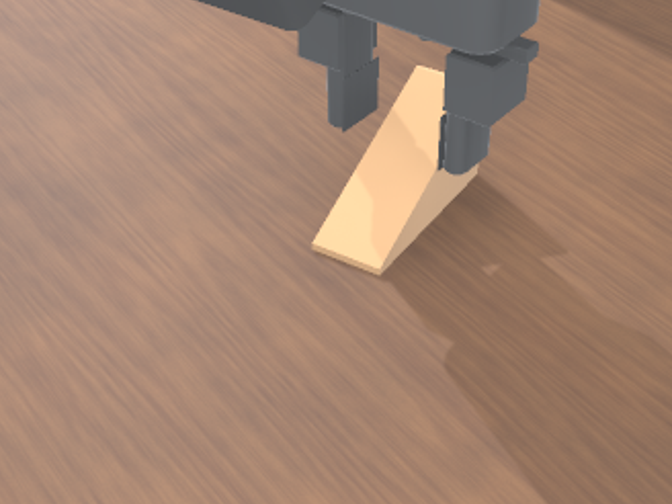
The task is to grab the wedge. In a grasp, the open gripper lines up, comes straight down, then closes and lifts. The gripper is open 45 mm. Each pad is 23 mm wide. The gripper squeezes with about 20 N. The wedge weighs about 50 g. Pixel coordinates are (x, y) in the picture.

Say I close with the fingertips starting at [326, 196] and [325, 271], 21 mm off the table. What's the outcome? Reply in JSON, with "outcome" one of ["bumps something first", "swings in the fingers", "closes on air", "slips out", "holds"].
{"outcome": "closes on air"}
